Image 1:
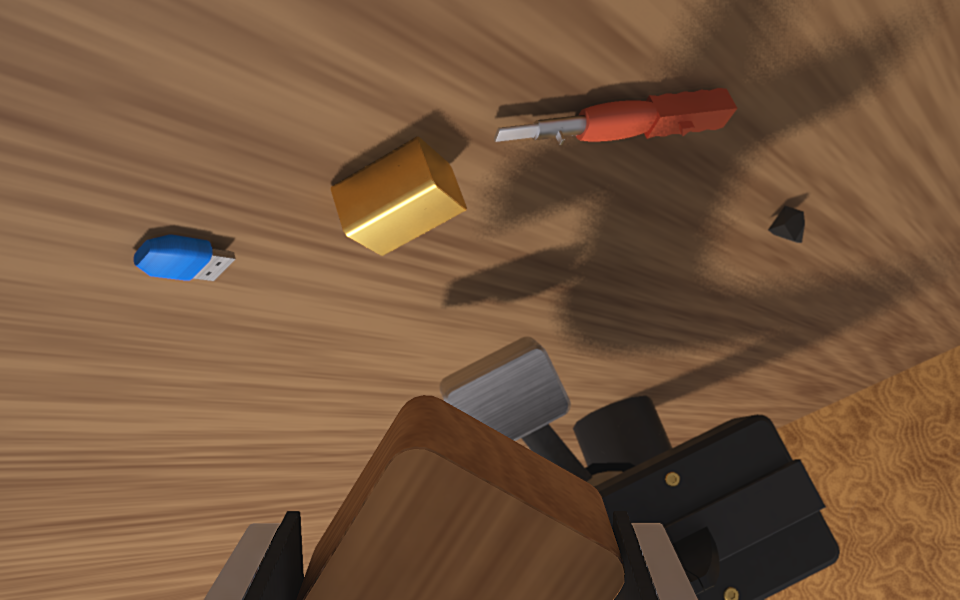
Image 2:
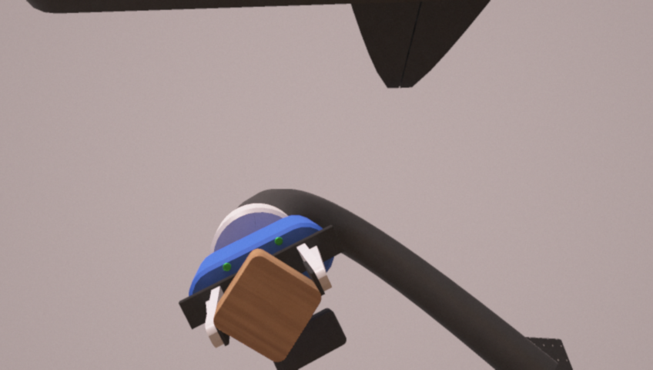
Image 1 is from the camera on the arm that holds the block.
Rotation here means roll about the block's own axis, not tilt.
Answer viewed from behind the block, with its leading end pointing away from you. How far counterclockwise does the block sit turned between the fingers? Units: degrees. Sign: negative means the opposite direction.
-31.3

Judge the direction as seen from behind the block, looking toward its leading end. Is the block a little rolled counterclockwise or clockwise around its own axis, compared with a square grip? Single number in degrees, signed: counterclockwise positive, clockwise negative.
-31.3
